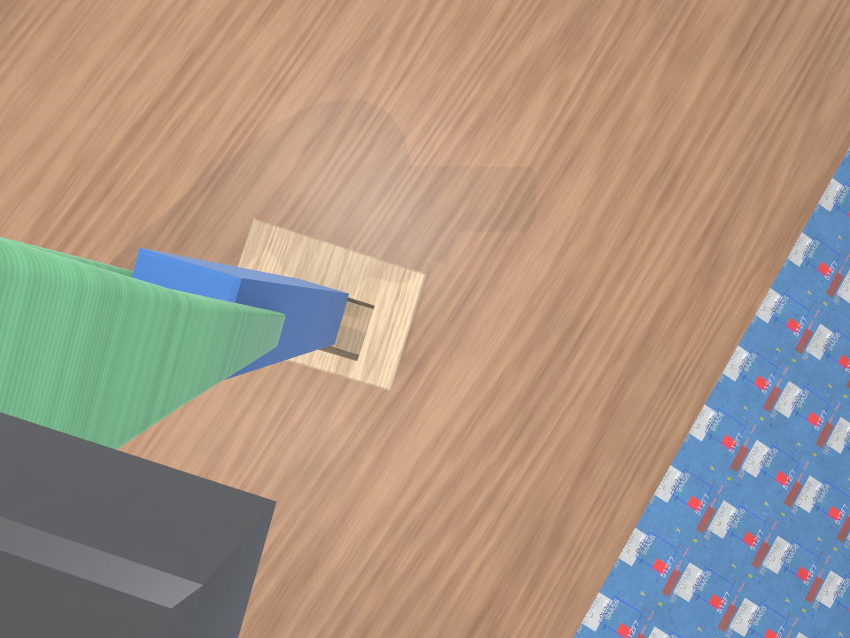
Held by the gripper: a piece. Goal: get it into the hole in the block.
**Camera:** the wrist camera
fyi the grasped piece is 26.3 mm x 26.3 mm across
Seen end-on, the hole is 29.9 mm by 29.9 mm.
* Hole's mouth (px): (337, 324)
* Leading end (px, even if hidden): (317, 311)
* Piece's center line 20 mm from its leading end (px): (303, 311)
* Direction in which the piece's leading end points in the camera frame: [0.06, -0.03, 1.00]
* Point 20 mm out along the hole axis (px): (332, 324)
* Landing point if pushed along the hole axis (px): (318, 311)
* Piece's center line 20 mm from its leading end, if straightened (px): (310, 309)
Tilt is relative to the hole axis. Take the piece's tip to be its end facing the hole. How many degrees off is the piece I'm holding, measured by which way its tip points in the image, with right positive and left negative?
9°
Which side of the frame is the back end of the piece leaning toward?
Left
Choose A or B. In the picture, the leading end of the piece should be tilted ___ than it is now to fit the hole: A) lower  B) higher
A
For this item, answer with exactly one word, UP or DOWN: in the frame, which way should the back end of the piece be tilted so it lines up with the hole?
UP
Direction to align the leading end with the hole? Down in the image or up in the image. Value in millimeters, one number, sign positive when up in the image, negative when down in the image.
-7
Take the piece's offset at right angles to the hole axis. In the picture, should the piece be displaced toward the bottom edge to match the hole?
Yes
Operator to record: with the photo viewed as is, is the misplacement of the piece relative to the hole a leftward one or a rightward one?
Leftward
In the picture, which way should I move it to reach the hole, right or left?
right
